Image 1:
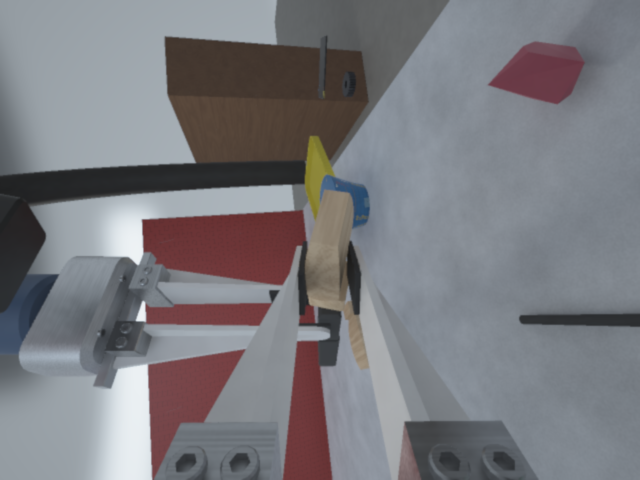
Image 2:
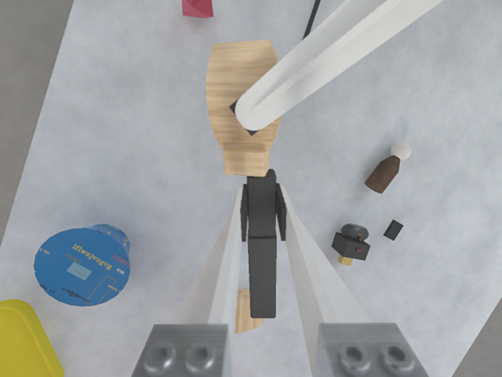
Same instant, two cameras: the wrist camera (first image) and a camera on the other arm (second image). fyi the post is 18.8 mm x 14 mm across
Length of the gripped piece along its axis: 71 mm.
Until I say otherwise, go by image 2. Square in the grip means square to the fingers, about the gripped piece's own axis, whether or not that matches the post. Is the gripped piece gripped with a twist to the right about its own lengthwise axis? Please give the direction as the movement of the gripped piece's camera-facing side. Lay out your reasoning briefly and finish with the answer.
Across its leading end, its midline runs from (229, 169) to (267, 171)
Square in the fingers, that would run from (228, 170) to (267, 169)
So it's rolled about 12° to the left
Answer: No
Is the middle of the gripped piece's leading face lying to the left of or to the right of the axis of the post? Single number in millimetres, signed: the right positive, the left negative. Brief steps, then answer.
Leading end at (248, 170), post at (261, 171)
Gap along the axis ≈ 0.8 mm
Pushed straight on, it lands at (248, 171)
Its miss has a component of 13.1 px to the left
Scale that way ≈ 1.55 px/mm
Offset = 13.1 / 1.55 = 8.5 mm
Answer: -8.5
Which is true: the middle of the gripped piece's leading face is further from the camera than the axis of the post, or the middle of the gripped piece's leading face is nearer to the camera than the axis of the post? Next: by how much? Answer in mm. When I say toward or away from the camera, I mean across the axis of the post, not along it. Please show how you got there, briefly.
Image 2: leading end at (248, 170), post at (261, 171)
Image 1: leading end at (330, 288), post at (329, 302)
Let g be the gap along the axis, d the offset away from image 2's camera, and s the offset to the right in image 2
s ≈ -8.5 mm
In image 2 it looks 0.9 mm out along the axis: 0.95 g + 0.32 d + 0.01 s = 0.9
In image 1 it looks 0.1 mm across the axis (right is positive): 1.0 d + 0.07 s = 0.1
Solving: g = 0.8 mm, d = 0.7 mm
Answer: 0.7 mm further
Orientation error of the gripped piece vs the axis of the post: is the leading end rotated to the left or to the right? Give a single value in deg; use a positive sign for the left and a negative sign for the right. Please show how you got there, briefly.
Leading end at (248, 170)
50 mm back along its center line: (245, 85)
If it were straight, that would be at (245, 85)
The difference has a component of 0.0 px to the left
At about 1.77 px/mm, that's 0.0 / 1.77 = 0.0 mm
Its tail end leans asin(0.0 / 50) = 0° that way
Answer: 0
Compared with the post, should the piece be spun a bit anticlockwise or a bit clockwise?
anticlockwise
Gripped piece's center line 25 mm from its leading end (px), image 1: (330, 268)
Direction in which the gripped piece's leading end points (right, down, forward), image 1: [0.03, 0.56, 0.83]
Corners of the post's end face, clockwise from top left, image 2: (249, 168), (273, 168), (274, 173), (248, 174)
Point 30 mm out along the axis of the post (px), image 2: (260, 123)
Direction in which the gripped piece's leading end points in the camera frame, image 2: [0.03, 0.92, 0.40]
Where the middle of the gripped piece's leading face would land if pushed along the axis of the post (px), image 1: (330, 289)
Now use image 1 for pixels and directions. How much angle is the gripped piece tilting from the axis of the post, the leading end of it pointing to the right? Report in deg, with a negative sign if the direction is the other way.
1
